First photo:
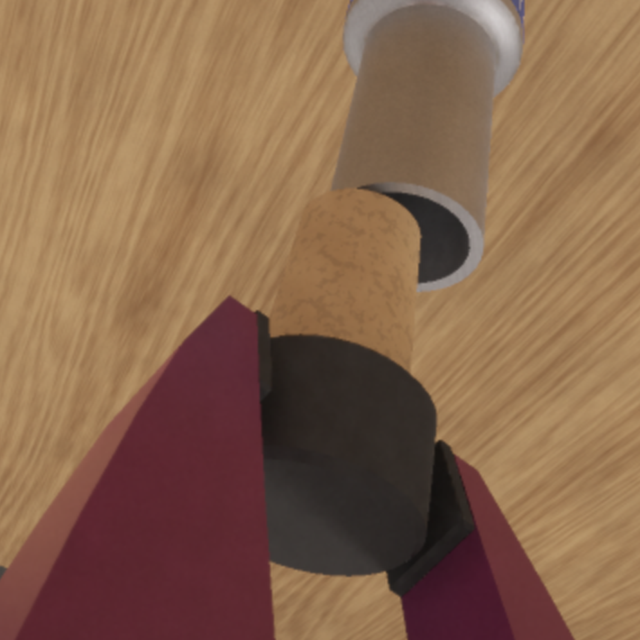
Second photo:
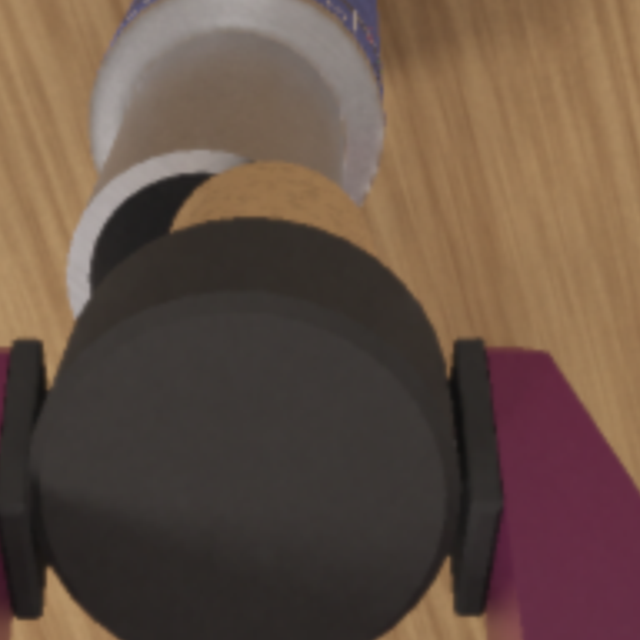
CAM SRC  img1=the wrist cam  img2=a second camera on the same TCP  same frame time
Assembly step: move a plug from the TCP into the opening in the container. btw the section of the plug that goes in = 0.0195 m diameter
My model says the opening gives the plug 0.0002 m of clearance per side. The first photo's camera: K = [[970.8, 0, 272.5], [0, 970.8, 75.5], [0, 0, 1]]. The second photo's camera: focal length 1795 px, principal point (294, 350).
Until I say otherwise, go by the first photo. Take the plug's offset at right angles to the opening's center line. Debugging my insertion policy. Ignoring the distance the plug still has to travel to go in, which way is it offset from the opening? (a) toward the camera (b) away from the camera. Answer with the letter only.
a
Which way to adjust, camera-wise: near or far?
Far.
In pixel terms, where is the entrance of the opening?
(401, 239)
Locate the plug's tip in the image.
(360, 231)
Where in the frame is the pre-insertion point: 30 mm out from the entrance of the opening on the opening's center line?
(374, 421)
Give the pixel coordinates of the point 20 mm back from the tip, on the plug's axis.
(337, 345)
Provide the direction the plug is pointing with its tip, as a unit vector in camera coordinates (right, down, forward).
[0.21, -0.63, 0.75]
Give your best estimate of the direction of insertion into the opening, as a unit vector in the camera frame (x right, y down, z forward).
[0.21, -0.63, 0.75]
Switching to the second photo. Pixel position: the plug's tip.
(270, 261)
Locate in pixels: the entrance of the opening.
(203, 282)
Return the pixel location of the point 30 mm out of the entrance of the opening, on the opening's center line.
(172, 433)
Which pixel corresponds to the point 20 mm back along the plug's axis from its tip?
(259, 352)
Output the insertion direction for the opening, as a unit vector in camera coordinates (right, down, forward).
[0.03, -0.39, 0.92]
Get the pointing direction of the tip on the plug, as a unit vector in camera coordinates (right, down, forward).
[0.03, -0.39, 0.92]
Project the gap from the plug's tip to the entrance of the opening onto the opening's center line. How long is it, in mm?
1.0 mm
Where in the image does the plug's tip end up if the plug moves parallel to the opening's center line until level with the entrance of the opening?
(271, 257)
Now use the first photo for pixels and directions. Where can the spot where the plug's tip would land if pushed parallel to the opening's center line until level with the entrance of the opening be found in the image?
(361, 226)
